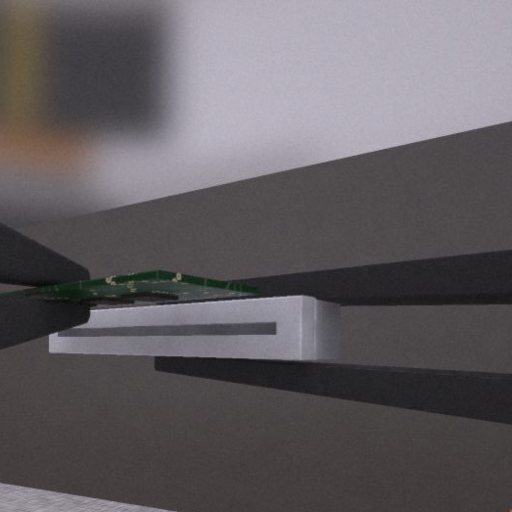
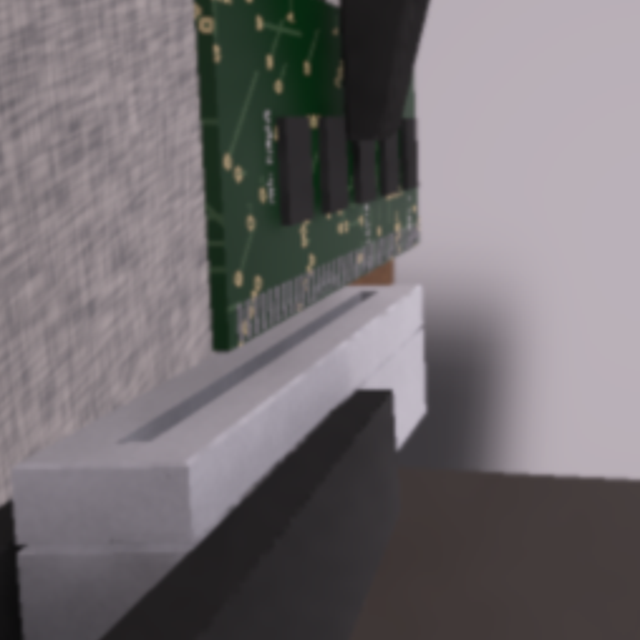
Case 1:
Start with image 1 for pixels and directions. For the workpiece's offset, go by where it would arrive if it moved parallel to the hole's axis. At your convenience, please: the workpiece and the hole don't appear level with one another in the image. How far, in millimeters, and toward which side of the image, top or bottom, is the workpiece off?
Toward the top, 8 mm
